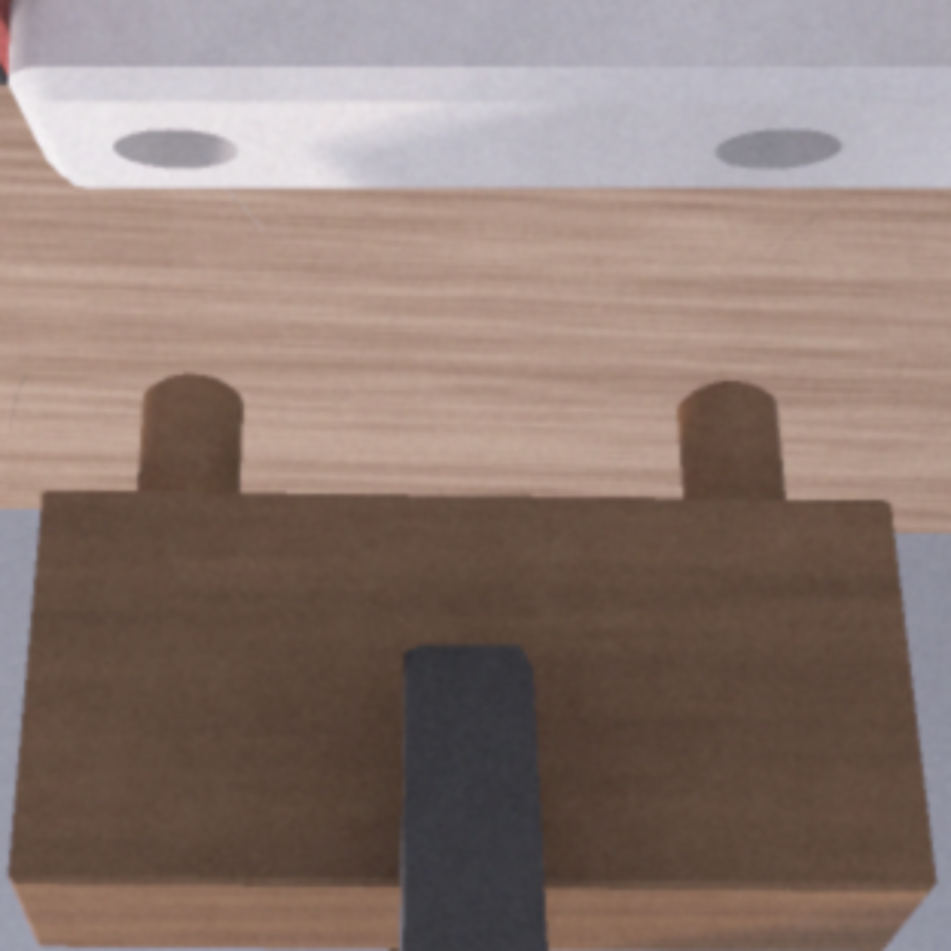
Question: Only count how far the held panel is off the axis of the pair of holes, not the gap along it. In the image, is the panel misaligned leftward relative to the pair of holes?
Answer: Yes

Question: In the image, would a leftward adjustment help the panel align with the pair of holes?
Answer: No

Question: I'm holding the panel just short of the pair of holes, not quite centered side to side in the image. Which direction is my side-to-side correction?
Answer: Rightward.

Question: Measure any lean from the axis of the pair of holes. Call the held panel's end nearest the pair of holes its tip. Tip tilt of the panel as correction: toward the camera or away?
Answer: As correction, the tip should be tilted 18° toward the camera.

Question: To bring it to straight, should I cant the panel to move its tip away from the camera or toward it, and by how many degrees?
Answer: Tip toward the camera, 18°

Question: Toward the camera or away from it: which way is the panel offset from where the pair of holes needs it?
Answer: Away
